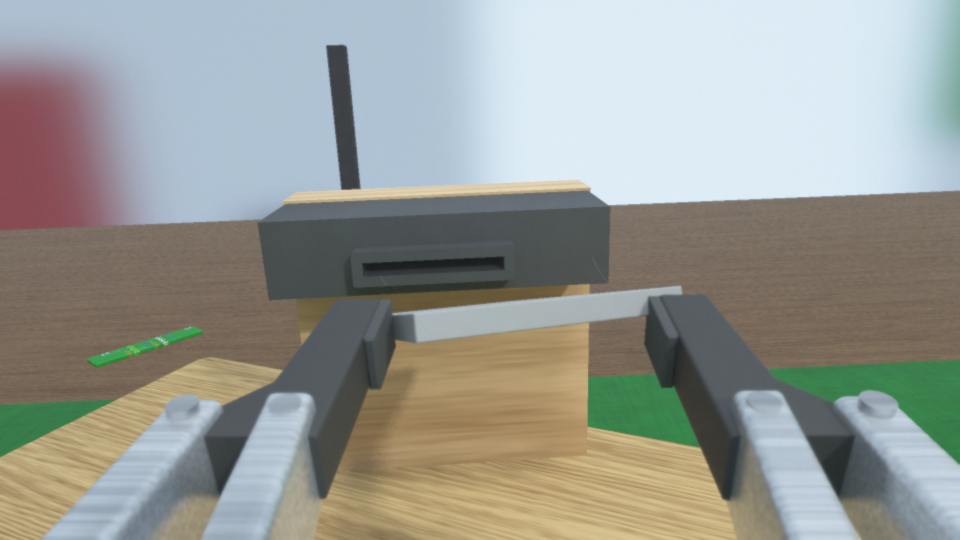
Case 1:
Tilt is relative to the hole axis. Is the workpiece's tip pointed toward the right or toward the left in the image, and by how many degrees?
Toward the left, 13°
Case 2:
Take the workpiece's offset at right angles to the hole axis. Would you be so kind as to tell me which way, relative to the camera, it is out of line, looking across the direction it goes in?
Away from the camera
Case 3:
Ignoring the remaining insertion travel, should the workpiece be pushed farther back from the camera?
No.
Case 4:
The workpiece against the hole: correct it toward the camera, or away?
toward the camera
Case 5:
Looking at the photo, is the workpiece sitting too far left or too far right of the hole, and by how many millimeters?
Too far right, 2.1 mm
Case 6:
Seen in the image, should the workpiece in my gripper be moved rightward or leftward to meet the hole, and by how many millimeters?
Leftward, 2.1 mm
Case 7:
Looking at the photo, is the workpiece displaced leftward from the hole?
No
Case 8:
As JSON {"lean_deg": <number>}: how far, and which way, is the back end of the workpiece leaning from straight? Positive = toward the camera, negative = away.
{"lean_deg": 22}
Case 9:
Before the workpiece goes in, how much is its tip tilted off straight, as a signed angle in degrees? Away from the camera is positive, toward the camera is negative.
+22°
